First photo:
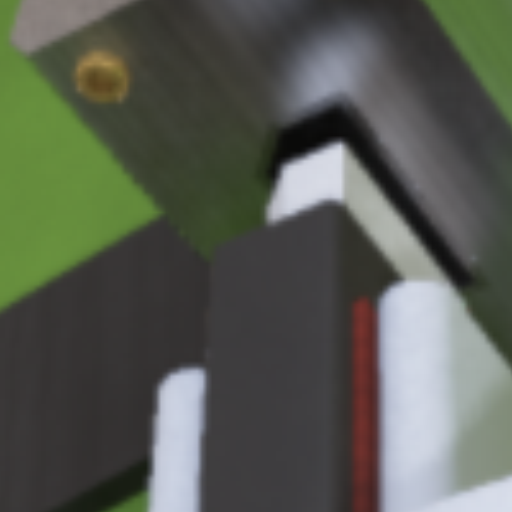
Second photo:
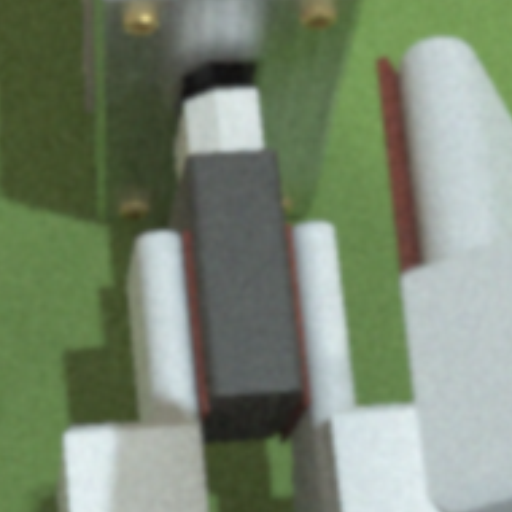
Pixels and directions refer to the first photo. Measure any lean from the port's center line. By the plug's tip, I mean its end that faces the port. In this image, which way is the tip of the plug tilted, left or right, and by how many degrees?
Left, 5 degrees
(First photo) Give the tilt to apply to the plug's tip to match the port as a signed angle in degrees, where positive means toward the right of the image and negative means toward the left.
+5°
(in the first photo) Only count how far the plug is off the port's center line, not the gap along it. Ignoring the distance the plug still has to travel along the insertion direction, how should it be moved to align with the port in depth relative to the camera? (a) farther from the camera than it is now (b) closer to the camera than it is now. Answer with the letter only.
b
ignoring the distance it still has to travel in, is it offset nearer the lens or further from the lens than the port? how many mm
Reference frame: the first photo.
further from the lens, 0.9 mm
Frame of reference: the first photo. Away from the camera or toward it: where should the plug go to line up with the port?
Toward it
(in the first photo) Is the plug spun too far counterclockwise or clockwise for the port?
Clockwise
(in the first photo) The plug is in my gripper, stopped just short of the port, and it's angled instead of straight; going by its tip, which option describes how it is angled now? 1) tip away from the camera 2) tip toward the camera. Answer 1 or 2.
2
